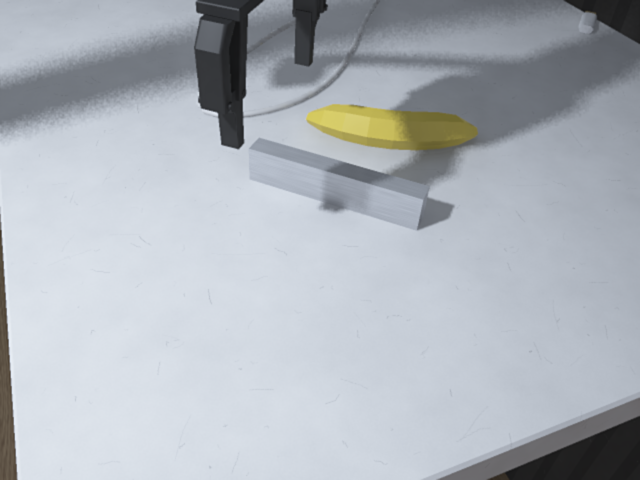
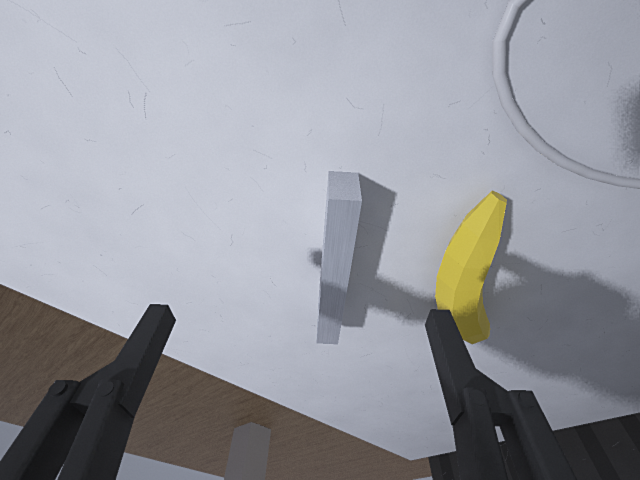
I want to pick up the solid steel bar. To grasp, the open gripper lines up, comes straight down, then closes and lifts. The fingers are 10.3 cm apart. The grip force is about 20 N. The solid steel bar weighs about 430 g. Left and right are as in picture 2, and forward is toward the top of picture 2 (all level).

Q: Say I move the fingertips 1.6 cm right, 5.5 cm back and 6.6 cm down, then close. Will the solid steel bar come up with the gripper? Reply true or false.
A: true

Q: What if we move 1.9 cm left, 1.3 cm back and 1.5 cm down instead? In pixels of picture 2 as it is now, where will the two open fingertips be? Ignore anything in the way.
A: (153, 301) and (372, 305)

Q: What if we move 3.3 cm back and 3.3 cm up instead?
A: (167, 431) and (428, 438)

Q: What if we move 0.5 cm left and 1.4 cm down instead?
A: (173, 286) and (409, 290)

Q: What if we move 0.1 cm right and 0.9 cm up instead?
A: (167, 331) and (436, 337)
